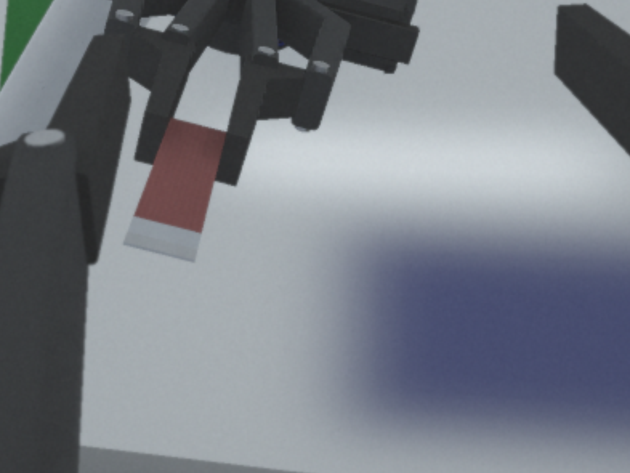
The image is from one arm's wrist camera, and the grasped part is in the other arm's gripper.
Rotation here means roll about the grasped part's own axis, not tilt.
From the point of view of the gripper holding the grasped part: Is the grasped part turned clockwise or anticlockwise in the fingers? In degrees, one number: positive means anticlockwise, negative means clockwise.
0
